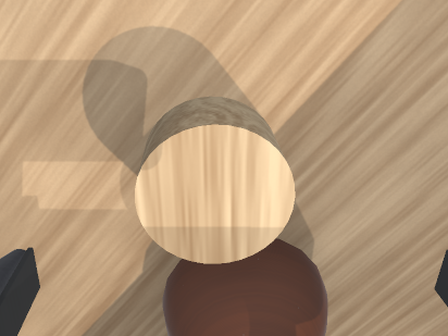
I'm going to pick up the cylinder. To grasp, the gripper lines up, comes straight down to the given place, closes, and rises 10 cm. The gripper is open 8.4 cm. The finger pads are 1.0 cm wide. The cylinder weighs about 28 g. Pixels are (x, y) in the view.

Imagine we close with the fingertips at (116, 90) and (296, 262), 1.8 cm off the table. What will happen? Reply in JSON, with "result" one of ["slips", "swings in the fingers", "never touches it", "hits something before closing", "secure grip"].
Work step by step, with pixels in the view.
Way in: clear.
The fingers overlap it by 0.8 cm from their tips.
Width at the pads: 4.7 cm
Once gripped, the pads press on it head-on.
Weight: about 28 g
Center of mass: (212, 178), 0.1 cm horizontally from the middle of where it's gripped
The pads can hold that.
Answer: {"result": "secure grip"}
